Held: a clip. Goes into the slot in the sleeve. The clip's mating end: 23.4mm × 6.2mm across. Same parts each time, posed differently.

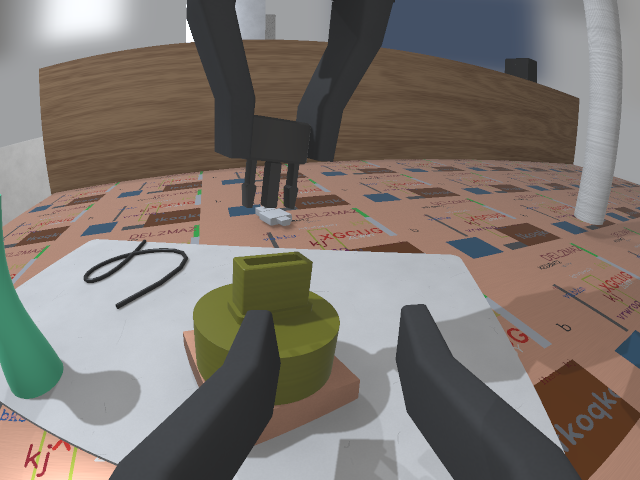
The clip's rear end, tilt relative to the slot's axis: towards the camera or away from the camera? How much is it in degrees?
3 degrees away
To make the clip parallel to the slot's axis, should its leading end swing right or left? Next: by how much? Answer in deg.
1 degree right
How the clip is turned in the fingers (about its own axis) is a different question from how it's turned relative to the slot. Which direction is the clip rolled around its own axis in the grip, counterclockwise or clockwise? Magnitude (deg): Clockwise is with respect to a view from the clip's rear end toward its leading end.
0 degrees
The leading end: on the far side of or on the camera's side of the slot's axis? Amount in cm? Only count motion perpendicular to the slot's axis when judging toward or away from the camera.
0.8 cm to the far side

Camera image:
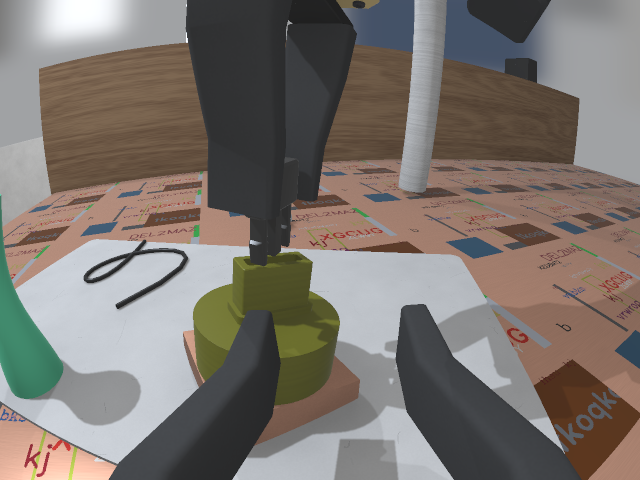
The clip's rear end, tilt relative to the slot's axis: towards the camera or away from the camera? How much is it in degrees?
7 degrees towards
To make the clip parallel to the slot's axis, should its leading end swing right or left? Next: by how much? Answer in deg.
3 degrees left
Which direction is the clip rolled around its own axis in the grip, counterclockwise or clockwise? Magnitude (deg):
3 degrees clockwise
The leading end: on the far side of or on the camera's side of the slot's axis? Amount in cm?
0.2 cm to the camera's side

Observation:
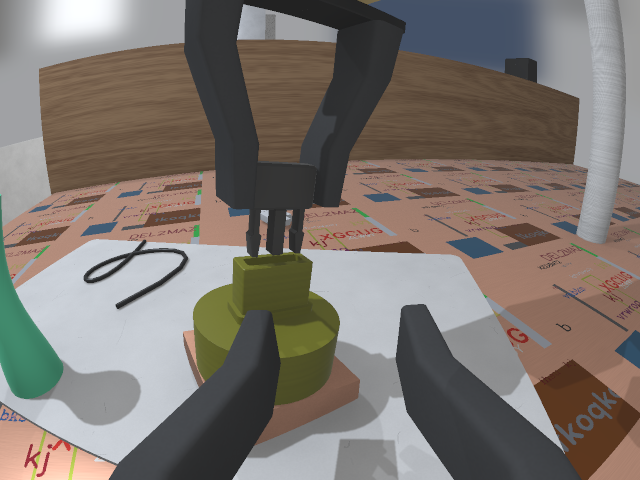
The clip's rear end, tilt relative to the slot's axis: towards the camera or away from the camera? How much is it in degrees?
0 degrees
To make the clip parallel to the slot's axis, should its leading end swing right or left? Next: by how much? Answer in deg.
0 degrees
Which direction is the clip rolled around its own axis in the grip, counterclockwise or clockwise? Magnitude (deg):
0 degrees
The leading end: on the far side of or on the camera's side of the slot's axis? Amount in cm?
0.0 cm

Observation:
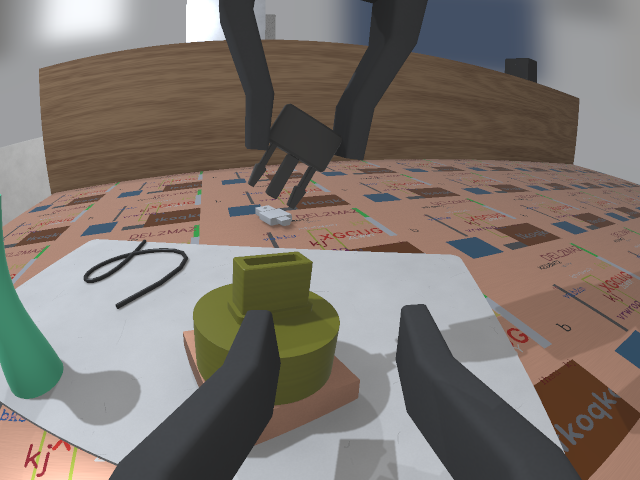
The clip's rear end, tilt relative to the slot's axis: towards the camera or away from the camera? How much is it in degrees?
8 degrees away
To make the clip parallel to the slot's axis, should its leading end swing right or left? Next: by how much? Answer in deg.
24 degrees right
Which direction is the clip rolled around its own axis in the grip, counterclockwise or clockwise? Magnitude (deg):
1 degree counterclockwise
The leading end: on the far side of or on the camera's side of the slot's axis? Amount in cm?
0.8 cm to the far side

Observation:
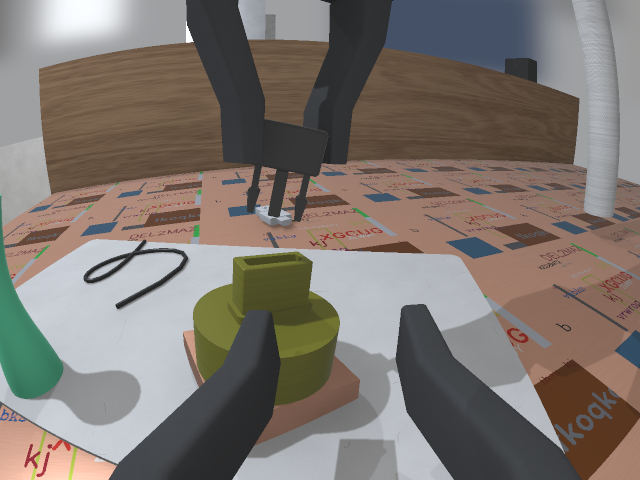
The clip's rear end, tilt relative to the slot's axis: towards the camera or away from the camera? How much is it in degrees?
4 degrees towards
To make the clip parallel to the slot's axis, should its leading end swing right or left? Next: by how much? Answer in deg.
6 degrees right
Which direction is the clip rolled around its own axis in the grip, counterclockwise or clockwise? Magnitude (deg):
28 degrees clockwise
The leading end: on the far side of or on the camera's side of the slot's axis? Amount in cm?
0.2 cm to the far side

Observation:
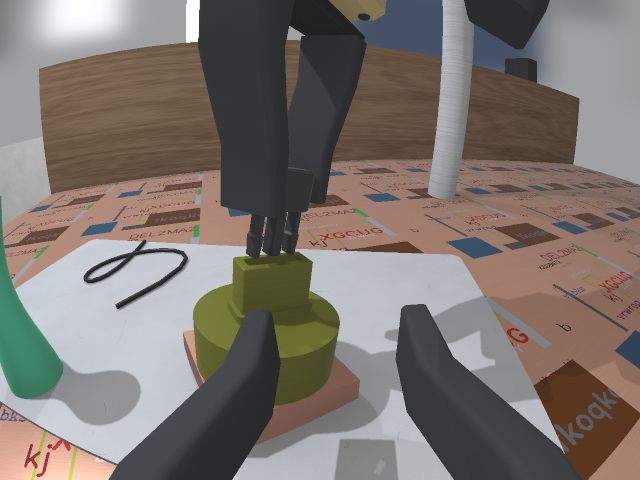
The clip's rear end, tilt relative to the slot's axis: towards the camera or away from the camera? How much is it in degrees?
2 degrees away
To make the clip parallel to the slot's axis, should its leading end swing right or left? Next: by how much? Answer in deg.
4 degrees right
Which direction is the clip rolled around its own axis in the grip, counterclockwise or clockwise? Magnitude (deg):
19 degrees clockwise
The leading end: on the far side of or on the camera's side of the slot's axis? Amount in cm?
0.3 cm to the far side

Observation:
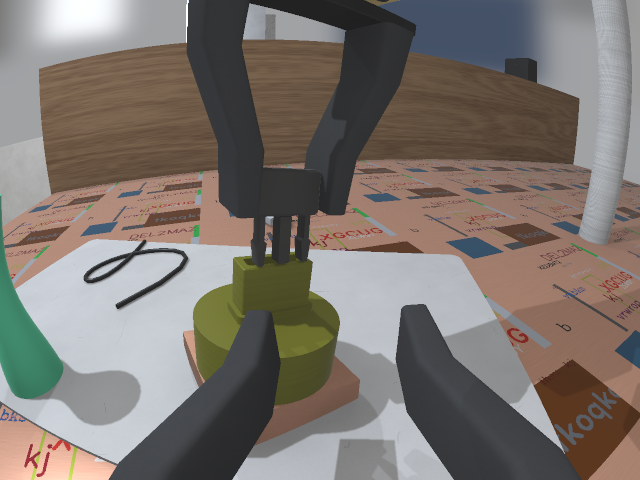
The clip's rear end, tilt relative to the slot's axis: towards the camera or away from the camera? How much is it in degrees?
4 degrees away
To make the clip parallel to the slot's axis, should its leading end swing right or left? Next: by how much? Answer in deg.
2 degrees left
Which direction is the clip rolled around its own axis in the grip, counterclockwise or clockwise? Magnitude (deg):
0 degrees
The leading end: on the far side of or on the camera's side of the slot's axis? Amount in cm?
0.5 cm to the camera's side
